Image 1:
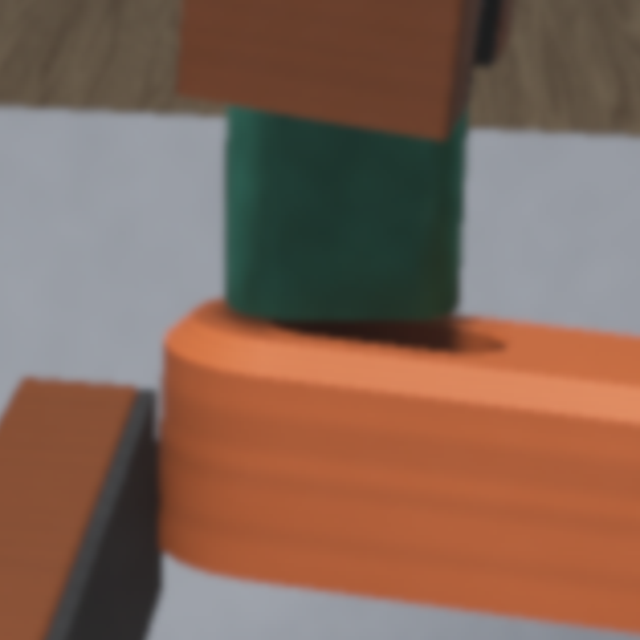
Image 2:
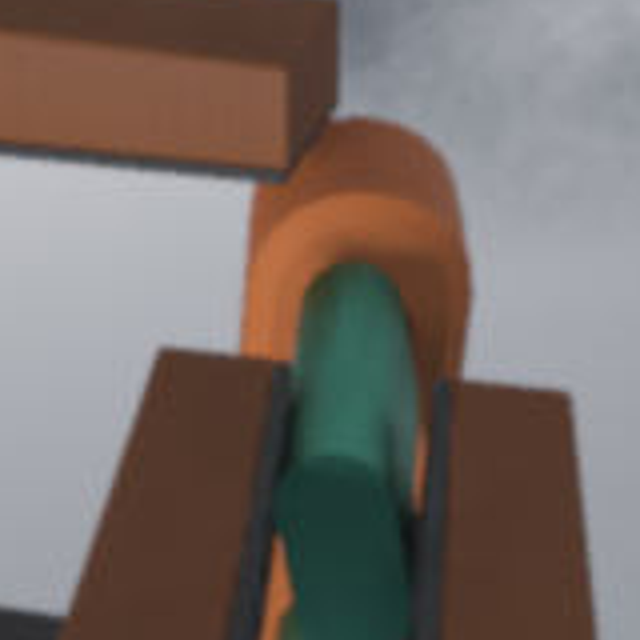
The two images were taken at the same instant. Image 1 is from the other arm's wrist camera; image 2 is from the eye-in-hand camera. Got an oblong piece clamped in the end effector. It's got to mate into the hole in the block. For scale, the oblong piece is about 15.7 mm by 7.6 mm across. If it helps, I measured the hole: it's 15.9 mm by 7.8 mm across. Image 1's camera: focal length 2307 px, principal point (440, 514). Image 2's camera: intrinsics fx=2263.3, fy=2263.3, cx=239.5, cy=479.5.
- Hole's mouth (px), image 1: (387, 329)
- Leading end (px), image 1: (342, 301)
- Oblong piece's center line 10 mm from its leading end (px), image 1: (346, 155)
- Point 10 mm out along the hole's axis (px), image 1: (399, 182)
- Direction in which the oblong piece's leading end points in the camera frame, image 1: [-0.04, 0.92, 0.40]
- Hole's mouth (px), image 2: (355, 384)
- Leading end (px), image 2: (360, 357)
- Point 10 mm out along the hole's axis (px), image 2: (360, 453)
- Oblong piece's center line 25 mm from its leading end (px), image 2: (346, 532)
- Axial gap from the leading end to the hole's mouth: 1.5 mm
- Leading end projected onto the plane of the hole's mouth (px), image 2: (359, 347)
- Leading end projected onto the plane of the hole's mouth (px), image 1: (341, 323)
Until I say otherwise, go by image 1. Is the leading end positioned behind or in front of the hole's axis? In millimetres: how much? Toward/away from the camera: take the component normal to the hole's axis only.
Behind, 0.6 mm
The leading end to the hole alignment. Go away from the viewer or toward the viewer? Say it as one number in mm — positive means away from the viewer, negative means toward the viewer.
-0.6
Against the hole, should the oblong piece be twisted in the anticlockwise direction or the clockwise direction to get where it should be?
clockwise
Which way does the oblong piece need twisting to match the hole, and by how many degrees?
Clockwise, 14°
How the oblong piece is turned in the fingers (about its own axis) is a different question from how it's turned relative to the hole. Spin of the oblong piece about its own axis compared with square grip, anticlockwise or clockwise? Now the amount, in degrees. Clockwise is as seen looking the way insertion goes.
Anticlockwise, 15°
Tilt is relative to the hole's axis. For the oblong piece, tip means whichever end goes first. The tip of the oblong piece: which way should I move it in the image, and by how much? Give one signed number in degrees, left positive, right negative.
2°
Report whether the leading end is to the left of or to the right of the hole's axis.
Left
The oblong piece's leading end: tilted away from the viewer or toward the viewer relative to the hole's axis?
Away
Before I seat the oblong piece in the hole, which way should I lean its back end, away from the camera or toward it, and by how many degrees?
Away from the camera, by 4 degrees.
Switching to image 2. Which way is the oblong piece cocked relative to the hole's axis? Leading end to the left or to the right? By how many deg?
Right, 4°
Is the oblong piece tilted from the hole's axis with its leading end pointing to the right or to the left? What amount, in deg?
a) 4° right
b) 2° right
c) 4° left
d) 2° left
a
